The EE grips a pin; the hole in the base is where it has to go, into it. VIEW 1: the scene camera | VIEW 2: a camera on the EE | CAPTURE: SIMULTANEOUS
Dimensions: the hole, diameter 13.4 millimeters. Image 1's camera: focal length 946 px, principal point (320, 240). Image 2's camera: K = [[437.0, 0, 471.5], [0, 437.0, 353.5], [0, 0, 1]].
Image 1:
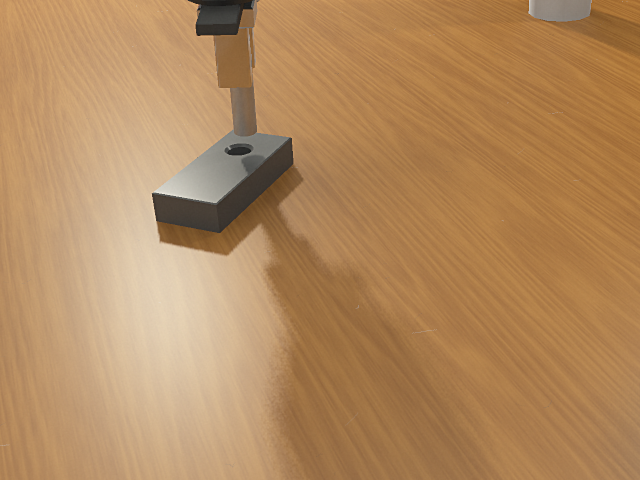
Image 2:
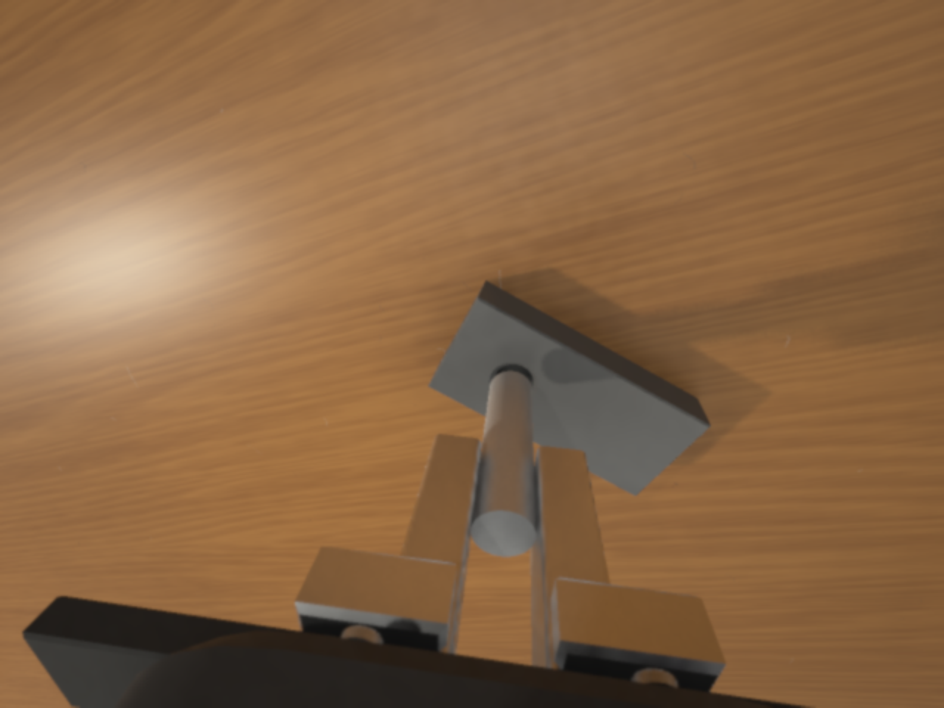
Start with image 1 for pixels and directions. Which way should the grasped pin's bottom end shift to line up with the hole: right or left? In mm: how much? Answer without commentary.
Left, 4.7 mm
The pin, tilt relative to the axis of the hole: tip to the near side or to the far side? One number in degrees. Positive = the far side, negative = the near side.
+4.1
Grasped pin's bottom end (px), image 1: (245, 131)
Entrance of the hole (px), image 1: (239, 149)
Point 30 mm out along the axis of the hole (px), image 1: (233, 99)
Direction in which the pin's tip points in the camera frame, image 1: [0.03, 0.83, 0.56]
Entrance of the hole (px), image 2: (513, 383)
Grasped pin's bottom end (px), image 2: (510, 389)
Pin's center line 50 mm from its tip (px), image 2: (504, 515)
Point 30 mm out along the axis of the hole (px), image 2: (503, 440)
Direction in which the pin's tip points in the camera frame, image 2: [0.11, -0.45, 0.88]
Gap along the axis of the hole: 10.8 mm
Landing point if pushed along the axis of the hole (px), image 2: (513, 371)
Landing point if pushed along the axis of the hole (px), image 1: (247, 148)
